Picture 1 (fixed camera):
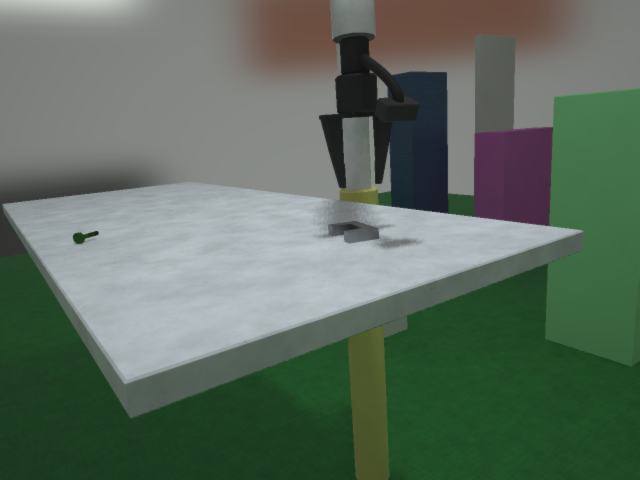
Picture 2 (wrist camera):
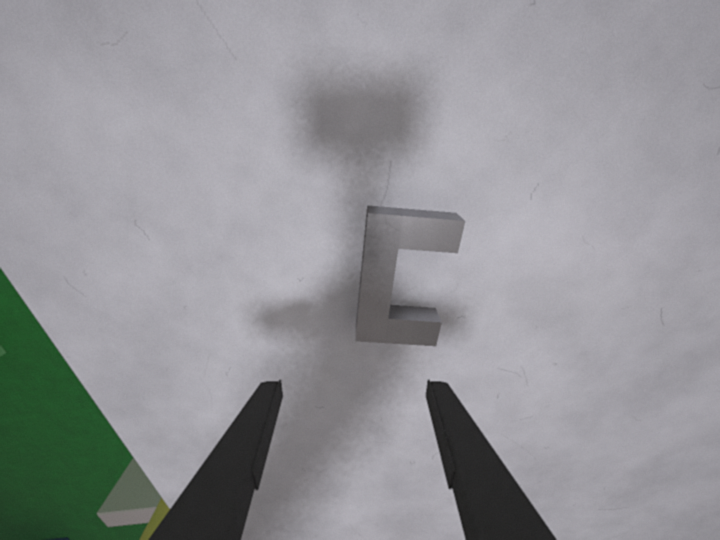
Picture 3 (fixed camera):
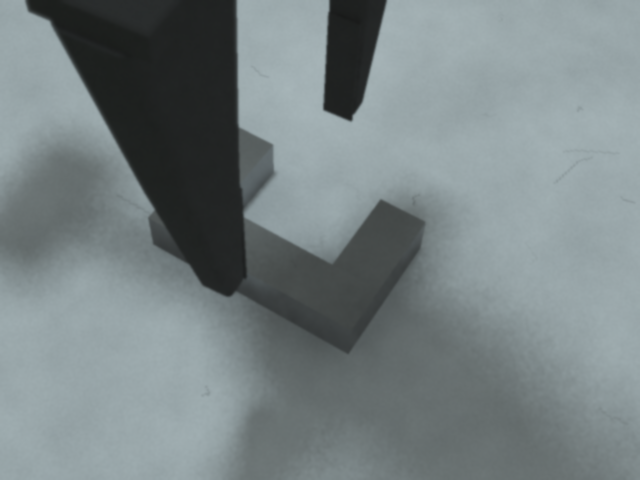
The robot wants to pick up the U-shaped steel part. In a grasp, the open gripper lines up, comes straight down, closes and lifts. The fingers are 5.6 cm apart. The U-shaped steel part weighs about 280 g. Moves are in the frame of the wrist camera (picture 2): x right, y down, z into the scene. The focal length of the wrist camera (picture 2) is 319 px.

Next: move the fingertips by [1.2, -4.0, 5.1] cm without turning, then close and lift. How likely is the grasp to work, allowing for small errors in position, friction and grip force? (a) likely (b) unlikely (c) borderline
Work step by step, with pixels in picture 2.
Open fingertips: [327, 280] and [429, 281]
Their height above the table: 0.9 cm
Way in: clear.
The fingers overlap it by 0.6 cm from their tips.
Width at the pads: 1.6 cm
Once gripped, the pads press on it head-on.
Weight: about 280 g
Center of mass: [395, 279], 1.1 cm horizontally from the middle of where it's gripped
The pads can hold that.
Answer: a

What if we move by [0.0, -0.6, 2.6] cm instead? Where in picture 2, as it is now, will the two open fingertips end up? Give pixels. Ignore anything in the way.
[296, 354] and [414, 354]

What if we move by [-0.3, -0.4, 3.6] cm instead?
[293, 352] and [405, 353]

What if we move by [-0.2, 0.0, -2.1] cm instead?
[261, 411] and [434, 411]
